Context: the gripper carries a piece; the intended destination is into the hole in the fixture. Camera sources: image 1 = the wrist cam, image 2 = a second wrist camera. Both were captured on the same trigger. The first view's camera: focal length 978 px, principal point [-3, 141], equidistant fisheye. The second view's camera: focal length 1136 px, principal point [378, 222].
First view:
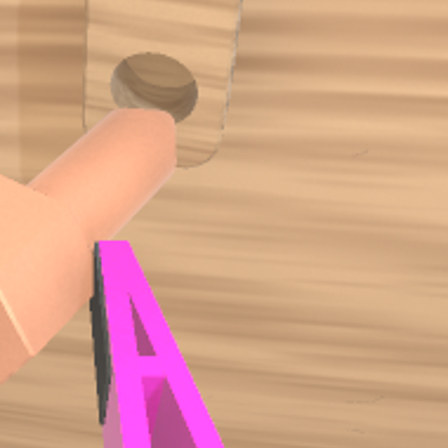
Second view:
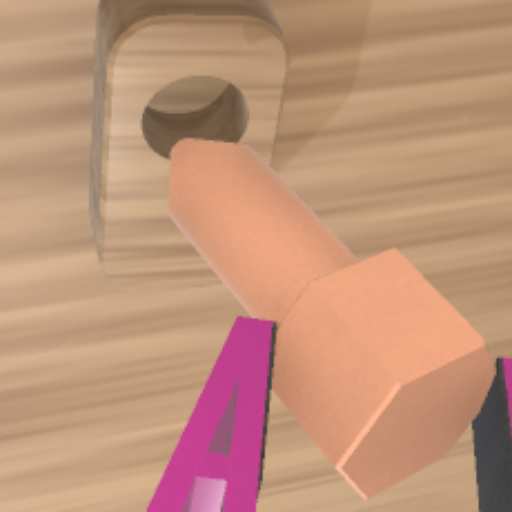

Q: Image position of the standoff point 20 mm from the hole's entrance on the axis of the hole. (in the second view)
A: [220, 201]
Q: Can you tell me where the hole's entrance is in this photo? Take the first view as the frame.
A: [153, 90]
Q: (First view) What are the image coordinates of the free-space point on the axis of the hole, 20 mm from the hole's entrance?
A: [134, 154]
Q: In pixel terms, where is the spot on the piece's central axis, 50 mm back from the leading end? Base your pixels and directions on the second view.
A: [379, 372]
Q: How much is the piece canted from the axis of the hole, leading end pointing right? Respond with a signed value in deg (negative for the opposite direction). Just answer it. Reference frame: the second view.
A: -19
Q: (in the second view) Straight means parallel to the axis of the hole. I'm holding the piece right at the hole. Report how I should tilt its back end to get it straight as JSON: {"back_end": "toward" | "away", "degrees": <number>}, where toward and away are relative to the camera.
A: {"back_end": "toward", "degrees": 7}
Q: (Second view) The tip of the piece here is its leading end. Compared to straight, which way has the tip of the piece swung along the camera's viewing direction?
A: Toward the camera
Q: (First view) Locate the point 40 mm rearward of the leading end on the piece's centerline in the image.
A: [37, 242]
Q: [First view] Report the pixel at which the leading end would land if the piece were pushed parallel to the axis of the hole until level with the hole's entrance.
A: [171, 95]
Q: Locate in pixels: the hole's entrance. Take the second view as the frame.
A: [196, 120]
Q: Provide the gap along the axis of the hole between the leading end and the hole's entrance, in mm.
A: 8.4 mm
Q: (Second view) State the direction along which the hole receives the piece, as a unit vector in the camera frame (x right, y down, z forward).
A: [-0.29, -0.66, 0.70]
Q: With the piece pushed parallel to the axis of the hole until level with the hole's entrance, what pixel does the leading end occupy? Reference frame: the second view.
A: [174, 117]
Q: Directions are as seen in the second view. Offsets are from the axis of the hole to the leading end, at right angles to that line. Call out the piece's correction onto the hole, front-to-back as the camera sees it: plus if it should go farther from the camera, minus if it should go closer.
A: +1.6 mm
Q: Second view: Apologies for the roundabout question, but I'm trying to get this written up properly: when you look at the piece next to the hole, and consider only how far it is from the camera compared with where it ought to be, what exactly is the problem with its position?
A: It's too close to the camera
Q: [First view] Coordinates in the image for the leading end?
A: [164, 121]
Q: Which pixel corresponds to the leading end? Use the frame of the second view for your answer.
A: [183, 150]
